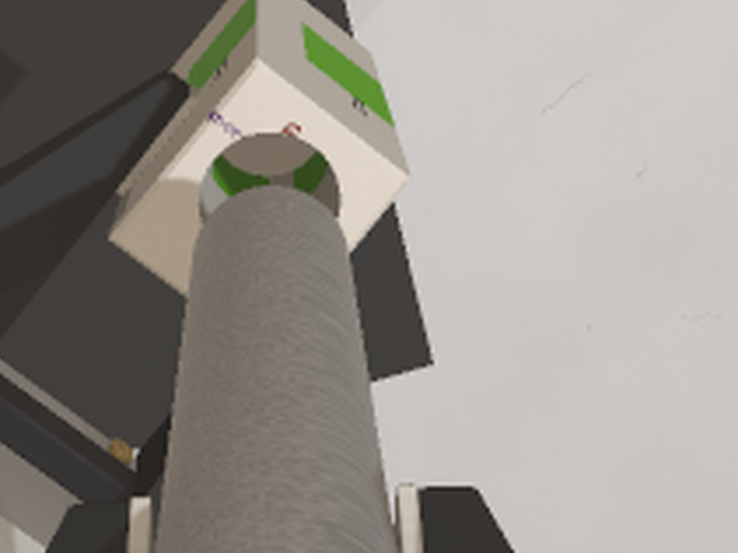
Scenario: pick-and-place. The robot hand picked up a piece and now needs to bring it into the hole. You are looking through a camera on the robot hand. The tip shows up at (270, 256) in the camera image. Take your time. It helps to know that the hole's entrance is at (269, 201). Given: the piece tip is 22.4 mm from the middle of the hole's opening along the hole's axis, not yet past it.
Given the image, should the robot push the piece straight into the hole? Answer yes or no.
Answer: Yes. It's lined up and straight, so slide it straight in.
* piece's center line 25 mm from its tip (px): (272, 333)
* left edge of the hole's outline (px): (198, 203)
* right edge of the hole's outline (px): (340, 199)
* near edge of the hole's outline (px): (268, 132)
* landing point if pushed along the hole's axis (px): (269, 201)
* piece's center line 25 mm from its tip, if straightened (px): (272, 333)
